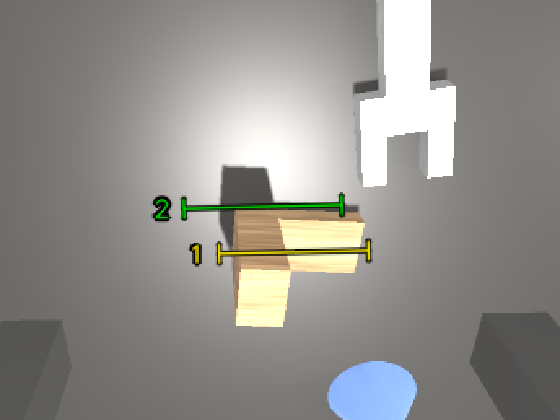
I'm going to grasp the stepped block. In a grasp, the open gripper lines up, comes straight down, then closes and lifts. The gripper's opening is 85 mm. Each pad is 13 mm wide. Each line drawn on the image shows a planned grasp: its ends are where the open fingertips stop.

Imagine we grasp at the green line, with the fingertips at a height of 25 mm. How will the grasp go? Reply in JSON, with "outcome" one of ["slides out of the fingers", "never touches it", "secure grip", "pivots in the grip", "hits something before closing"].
{"outcome": "never touches it"}
